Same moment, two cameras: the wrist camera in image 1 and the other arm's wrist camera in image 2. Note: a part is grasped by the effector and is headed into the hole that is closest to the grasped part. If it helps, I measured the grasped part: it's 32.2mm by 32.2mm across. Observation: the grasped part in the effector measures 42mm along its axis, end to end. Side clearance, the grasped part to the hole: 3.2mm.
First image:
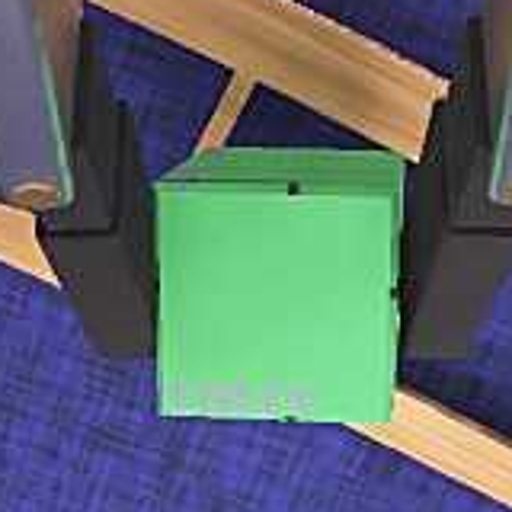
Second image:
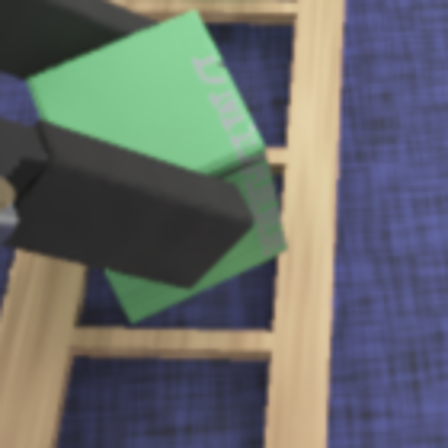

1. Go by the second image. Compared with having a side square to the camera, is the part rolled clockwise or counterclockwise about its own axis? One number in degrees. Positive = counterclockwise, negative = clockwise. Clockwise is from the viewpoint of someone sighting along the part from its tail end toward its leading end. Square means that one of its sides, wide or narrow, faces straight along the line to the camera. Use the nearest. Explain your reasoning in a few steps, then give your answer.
Across its leading end, its midline runs from (110, 252) to (252, 187)
Square to the camera, that would run from (108, 248) to (253, 191)
So it's rolled about 3° counterclockwise
Final answer: 3

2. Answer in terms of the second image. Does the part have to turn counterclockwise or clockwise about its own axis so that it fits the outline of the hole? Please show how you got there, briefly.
Across its leading end, its midline runs from (110, 252) to (252, 187)
Matched to the hole, that would run from (106, 219) to (257, 219)
So it's rolled about 27° counterclockwise
Final answer: clockwise

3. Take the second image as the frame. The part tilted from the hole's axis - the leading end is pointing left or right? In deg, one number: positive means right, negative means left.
4

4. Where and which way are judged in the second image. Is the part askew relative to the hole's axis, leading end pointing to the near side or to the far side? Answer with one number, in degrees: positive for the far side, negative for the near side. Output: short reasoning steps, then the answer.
If it were straight, the part would be seen about 33° from end-on
It's seen about 28° from end-on
Its tail end leans 33 - 28 = 5° to the near side, so its leading end points to the far side
Final answer: 5
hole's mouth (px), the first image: (306, 228)
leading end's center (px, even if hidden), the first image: (304, 243)
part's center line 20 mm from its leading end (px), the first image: (291, 270)
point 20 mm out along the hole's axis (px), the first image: (302, 264)
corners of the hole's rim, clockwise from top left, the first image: (256, 80), (459, 186), (351, 367), (159, 273)
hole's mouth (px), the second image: (184, 241)
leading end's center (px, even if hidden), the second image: (181, 219)
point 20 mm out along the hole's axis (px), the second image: (174, 186)
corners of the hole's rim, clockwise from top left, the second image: (105, 160), (286, 163), (273, 332), (73, 327)
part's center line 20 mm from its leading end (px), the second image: (164, 170)
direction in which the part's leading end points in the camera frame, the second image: [0.06, 0.61, 0.79]
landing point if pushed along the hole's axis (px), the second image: (186, 241)
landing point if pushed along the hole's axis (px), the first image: (306, 230)

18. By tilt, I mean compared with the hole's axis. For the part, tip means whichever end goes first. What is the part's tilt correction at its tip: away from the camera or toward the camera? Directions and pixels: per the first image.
The tip needs 5° toward the camera.

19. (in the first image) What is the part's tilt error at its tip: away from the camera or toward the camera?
The tip is off by 5° away from the camera.
